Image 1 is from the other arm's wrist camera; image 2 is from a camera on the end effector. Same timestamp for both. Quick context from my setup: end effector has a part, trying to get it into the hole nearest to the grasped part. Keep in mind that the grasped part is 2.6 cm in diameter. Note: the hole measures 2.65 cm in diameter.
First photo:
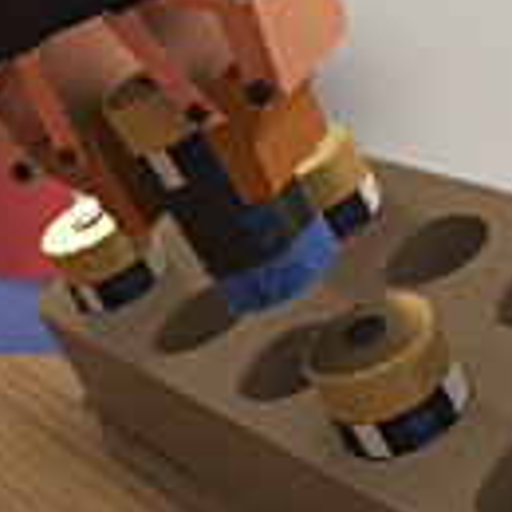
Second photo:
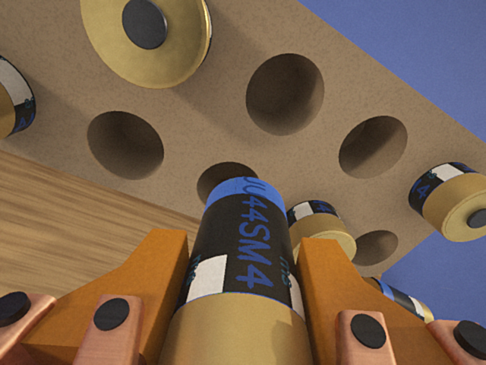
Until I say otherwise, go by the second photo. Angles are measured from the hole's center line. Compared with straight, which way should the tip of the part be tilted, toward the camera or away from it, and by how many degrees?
Toward the camera, 2°

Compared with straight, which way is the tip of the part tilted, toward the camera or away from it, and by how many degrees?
Away from the camera, 2°

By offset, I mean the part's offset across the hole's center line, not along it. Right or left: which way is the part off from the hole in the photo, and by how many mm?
Right, 5.3 mm

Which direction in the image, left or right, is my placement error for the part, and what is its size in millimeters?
Right, 5.3 mm

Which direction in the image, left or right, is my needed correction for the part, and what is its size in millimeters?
Left, 5.3 mm

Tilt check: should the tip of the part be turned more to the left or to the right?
left

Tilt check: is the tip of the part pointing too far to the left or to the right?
right

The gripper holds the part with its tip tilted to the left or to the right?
The tip is tilted to the right.

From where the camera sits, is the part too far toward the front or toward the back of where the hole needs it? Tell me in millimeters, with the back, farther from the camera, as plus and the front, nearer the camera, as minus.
-4.0 mm

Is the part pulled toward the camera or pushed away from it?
pulled
